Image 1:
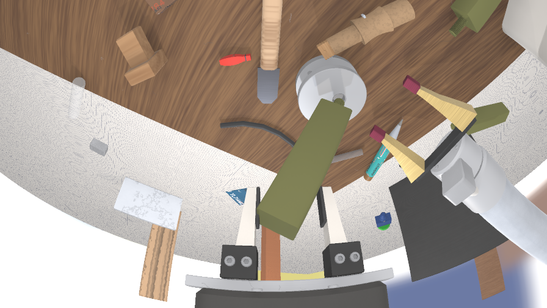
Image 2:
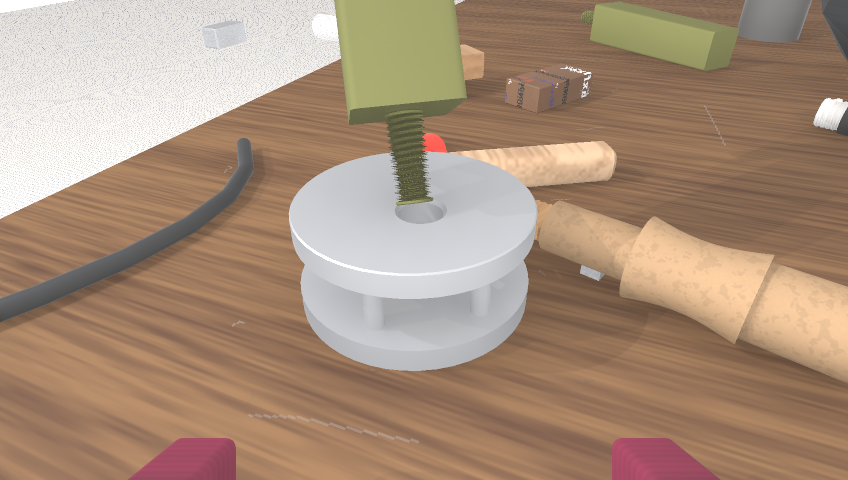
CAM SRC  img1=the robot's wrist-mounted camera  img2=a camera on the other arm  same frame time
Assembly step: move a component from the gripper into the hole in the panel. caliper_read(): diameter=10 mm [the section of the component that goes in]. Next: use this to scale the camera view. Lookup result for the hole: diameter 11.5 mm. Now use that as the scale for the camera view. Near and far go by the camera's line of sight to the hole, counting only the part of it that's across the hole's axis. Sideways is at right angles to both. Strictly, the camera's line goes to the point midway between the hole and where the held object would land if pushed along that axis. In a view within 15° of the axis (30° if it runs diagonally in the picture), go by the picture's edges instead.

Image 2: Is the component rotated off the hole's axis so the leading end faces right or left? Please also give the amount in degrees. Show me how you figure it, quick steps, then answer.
Leading end at (414, 203)
30 mm back along its center line: (399, 82)
If it were straight, that would be at (412, 84)
The difference has a component of 13.8 px left
At about 4.27 px/mm, that's 13.8 / 4.27 = 3.2 mm
Its back end leans asin(3.2 / 30) = 6° that way, so its leading end points right
Final answer: right, 6°

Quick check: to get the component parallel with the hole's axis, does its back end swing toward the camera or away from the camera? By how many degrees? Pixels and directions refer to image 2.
toward, 28°

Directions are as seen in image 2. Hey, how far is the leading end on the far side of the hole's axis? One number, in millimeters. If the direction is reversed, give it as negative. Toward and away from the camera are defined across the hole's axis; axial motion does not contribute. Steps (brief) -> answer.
Image 2: leading end at (414, 203), hole at (420, 210)
Image 1: leading end at (339, 102), hole at (339, 99)
Let g be the gap along the axis, d the offset away from image 2's camera, and s the offset to the right in image 2
s ≈ -1.5 mm
In image 2 it looks 1.8 mm out along the axis: 0.86 g + 0.5 d = 1.8
In image 1 it looks 2.5 mm out along the axis: 0.62 g - 0.52 d - 0.58 s = 2.5
Solving: g = 2.3 mm, d = -0.4 mm
Final answer: -0.4
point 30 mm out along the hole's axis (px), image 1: (347, 121)
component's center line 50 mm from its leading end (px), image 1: (323, 137)
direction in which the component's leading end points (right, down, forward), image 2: [0.12, 0.99, 0.10]
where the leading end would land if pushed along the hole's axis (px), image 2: (414, 210)
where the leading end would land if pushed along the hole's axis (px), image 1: (339, 101)
